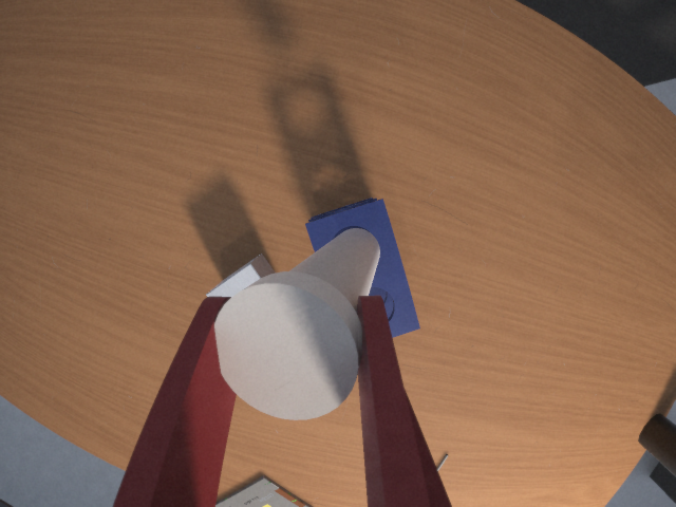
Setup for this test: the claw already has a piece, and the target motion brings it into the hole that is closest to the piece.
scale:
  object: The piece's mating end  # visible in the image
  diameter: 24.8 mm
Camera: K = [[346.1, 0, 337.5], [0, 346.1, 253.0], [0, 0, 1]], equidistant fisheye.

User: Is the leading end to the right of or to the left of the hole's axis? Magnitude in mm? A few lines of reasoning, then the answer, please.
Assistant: Leading end at [356, 251], hole at [353, 249]
Gap along the axis ≈ 24.8 mm
Pushed straight in, it lands at [353, 244]
Its miss has a component of 0.1 px to the left
Scale that way ≈ 1.67 px/mm
Offset = 0.1 / 1.67 = 0.1 mm
Final answer: 0.1 mm left

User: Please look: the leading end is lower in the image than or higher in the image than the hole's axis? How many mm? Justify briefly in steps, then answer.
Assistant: Leading end at [356, 251], hole at [353, 249]
Gap along the axis ≈ 24.8 mm
Pushed straight in, it lands at [353, 244]
Its miss has a component of 4.8 px toward the top of the picture
Scale that way ≈ 1.66 px/mm
Offset = 4.8 / 1.66 = 2.9 mm
Final answer: 2.9 mm higher

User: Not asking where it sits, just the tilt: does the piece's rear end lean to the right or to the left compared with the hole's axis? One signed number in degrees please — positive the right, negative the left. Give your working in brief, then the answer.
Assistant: Leading end at [356, 251]
50 mm back along its center line: [341, 273]
If it were straight, that would be at [365, 273]
The difference has a component of 24.4 px to the left
At about 2.6 px/mm, that's 24.4 / 2.6 = 9.4 mm
Its rear end leans asin(9.4 / 50) = 11° that way, so its leading end points to the right
Final answer: -11

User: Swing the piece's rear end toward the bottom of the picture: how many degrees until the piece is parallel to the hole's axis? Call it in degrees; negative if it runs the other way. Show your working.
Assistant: Leading end at [356, 251]
50 mm back along its center line: [341, 273]
If it were straight, that would be at [365, 273]
The difference has a component of 0.3 px toward the bottom of the picture
At about 2.53 px/mm, that's 0.3 / 2.53 = 0.1 mm
Its rear end leans asin(0.1 / 50) = 0° that way
Final answer: 0

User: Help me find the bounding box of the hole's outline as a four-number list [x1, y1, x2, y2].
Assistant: [330, 225, 376, 272]

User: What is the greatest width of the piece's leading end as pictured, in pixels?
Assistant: 42

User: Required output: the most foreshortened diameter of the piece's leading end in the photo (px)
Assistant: 41

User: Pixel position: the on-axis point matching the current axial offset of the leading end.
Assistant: [356, 256]

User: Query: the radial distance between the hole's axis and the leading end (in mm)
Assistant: 2.9
